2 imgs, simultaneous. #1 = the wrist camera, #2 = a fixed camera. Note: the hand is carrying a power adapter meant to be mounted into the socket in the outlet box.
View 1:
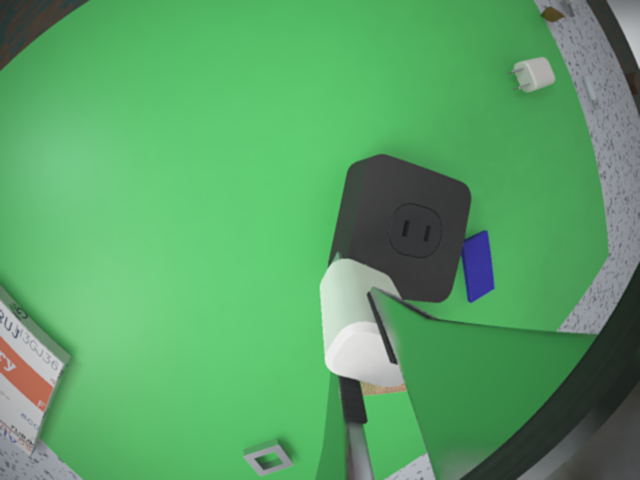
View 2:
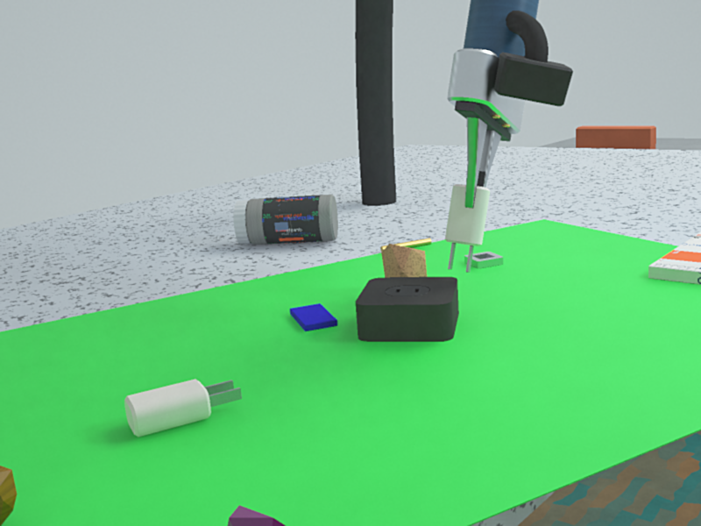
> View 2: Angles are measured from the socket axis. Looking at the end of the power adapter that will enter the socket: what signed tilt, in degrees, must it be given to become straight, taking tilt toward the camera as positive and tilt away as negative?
-13°

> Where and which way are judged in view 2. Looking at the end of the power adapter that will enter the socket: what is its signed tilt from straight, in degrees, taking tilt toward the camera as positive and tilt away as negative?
13°

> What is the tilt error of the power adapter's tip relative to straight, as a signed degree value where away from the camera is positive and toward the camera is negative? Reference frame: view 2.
-13°

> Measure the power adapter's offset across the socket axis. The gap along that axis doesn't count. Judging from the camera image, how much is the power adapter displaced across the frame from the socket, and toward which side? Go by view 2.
35.4 mm toward the right

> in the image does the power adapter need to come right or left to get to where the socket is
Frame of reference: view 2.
left

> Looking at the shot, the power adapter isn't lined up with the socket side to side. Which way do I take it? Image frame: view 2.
Left

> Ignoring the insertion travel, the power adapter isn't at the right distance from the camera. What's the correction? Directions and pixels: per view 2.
Bring it closer to the camera.

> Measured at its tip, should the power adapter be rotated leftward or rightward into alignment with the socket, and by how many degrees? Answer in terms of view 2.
Rightward, 11°

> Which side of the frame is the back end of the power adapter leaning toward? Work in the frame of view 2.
Right

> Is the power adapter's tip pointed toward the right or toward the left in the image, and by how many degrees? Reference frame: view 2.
Toward the left, 11°
